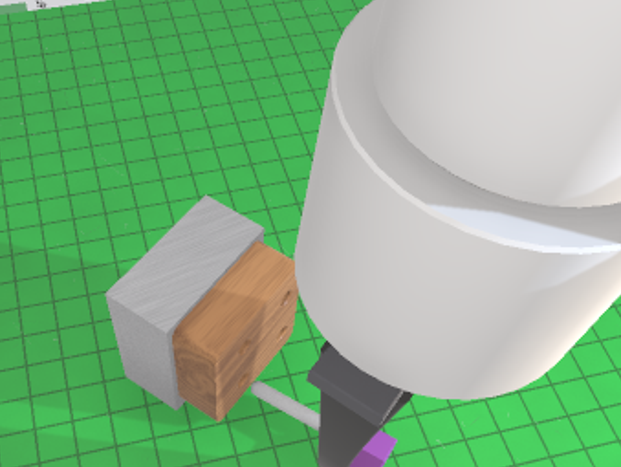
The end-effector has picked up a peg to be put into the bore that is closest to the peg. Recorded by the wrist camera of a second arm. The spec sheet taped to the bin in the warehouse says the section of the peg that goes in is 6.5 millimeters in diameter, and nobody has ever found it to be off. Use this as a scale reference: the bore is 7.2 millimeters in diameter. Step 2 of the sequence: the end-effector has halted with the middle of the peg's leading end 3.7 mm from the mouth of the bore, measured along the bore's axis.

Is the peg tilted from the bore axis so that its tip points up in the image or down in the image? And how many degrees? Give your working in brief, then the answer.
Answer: Tip at (251, 385)
50 mm back along its center line: (352, 441)
If it were straight, that would be at (349, 447)
The difference has a component of 6.7 px up in the image
At about 2.39 px/mm, that's 6.7 / 2.39 = 2.8 mm
Its back end leans asin(2.8 / 50) = 3° that way, so its tip points down in the image
So: down, 3°
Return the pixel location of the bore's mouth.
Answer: (243, 379)
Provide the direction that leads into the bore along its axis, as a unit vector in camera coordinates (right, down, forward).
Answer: [-0.81, -0.52, 0.26]
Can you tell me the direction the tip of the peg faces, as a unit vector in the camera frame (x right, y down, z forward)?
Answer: [-0.84, -0.48, 0.24]
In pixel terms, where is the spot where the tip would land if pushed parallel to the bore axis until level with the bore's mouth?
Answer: (244, 380)
